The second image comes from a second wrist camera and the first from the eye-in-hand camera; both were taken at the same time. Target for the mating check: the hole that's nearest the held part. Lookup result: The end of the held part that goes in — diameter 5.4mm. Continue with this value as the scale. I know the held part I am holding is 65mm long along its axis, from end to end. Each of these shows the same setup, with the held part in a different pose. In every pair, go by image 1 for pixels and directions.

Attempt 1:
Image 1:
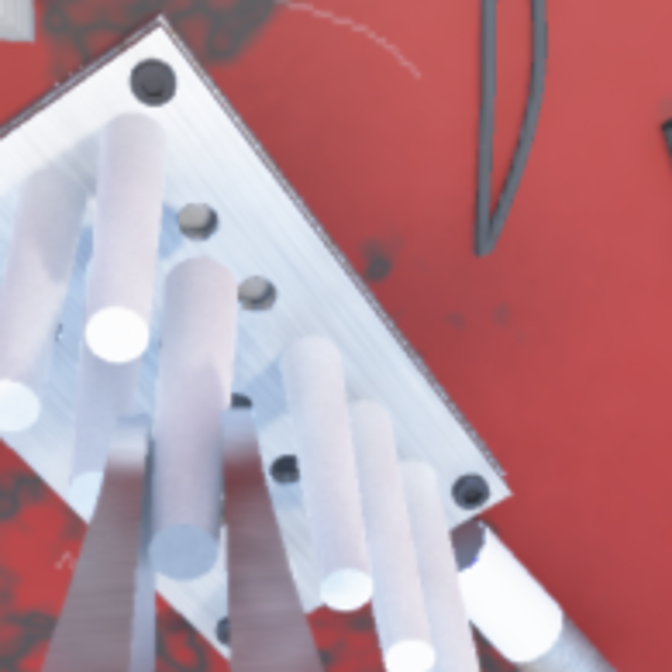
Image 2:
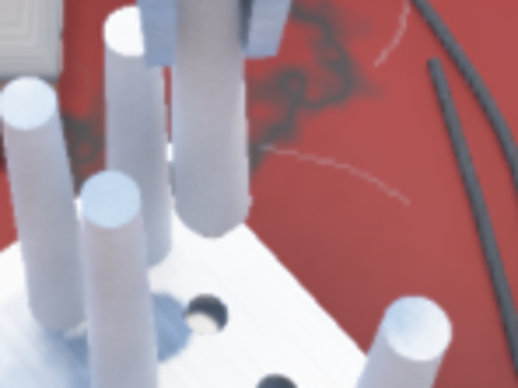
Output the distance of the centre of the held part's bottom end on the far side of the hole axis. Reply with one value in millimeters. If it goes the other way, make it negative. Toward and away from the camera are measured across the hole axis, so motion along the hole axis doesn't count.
-3.3
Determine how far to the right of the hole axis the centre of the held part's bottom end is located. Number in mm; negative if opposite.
+0.4
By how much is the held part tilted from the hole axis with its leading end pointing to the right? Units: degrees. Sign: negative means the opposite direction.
+2.1
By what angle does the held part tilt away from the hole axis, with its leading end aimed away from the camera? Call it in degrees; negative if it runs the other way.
+1.9

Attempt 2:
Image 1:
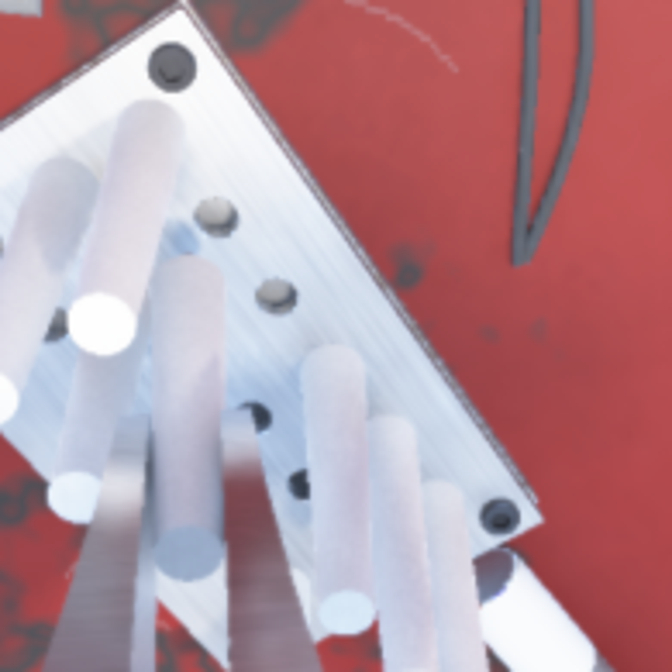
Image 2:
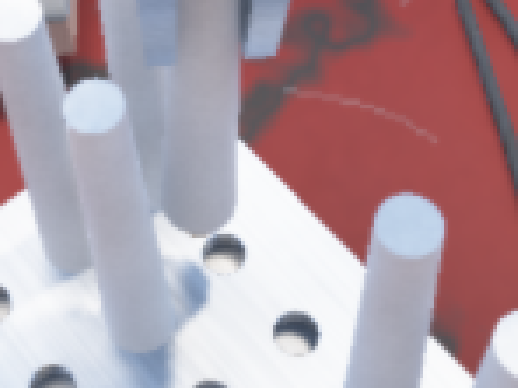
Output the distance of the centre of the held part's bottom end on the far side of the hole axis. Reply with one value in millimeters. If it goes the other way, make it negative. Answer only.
+2.1
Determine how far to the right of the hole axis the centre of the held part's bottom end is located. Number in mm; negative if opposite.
-2.9
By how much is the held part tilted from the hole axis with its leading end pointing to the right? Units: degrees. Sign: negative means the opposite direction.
-3.5
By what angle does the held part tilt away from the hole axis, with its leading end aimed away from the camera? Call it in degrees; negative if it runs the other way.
+0.8
